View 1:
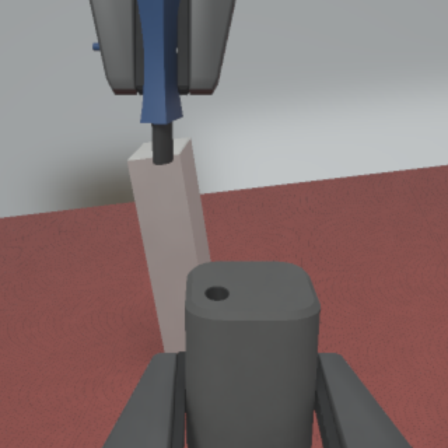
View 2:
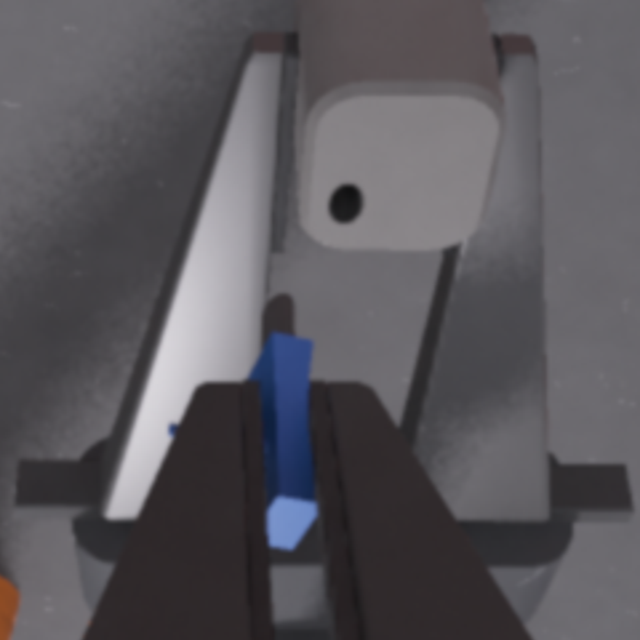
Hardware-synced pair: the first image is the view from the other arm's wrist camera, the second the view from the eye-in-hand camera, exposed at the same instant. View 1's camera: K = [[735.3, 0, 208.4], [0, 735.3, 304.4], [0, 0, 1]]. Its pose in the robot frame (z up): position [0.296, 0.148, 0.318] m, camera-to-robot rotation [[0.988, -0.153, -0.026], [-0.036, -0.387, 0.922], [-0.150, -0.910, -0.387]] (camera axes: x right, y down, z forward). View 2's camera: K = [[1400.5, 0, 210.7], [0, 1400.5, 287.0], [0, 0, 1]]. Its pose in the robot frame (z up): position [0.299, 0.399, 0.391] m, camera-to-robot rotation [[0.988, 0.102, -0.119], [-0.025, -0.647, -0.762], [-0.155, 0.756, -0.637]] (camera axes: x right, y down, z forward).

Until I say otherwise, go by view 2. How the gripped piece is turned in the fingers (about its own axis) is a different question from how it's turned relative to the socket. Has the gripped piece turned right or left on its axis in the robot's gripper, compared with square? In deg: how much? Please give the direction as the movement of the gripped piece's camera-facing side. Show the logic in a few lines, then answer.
Across its tip, its midline runs from (263, 306) to (290, 312)
Square in the fingers, that would run from (263, 309) to (291, 309)
So it's rolled about 17° right
Answer: Right, 17 degrees
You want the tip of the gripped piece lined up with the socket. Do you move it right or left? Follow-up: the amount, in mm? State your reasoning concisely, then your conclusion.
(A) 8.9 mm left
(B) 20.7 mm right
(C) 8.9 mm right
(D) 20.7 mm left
Tip at (277, 309), socket at (346, 204)
Gap along the axis ≈ 22.6 mm
Pushed straight in, it lands at (272, 168)
Its miss has a component of 71.5 px left
Scale that way ≈ 8.04 px/mm
Offset = 71.5 / 8.04 = 8.9 mm
Answer: C
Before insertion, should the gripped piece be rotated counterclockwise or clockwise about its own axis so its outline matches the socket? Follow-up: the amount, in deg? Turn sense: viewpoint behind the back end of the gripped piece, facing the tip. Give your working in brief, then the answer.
Across its tip, its midline runs from (263, 306) to (290, 312)
Matched to the socket, that would run from (263, 309) to (291, 309)
So it's rolled about 17° clockwise
Answer: Counterclockwise, 17 degrees
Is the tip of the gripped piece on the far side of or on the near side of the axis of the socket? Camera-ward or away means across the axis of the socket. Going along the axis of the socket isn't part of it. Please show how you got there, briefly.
View 2: tip at (277, 309), socket at (346, 204)
View 1: tip at (163, 161), socket at (217, 293)
Let g be the gap along the axis, d the offset away from view 2's camera, and s the offset to the right in view 2
s ≈ -8.9 mm
In view 2 it looks 11.1 mm out along the axis: 0.72 g + 0.7 d + 0.02 s = 11.1
In view 1 it looks 23.2 mm out along the axis: 0.93 g - 0.36 d + 0.04 s = 23.2
Solving: g = 22.6 mm, d = -7.1 mm
Answer: Near side
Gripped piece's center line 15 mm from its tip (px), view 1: (161, 73)
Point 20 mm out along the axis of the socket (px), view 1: (217, 184)
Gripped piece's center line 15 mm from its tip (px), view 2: (281, 418)
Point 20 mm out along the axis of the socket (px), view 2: (356, 326)
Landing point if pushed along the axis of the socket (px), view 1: (165, 281)
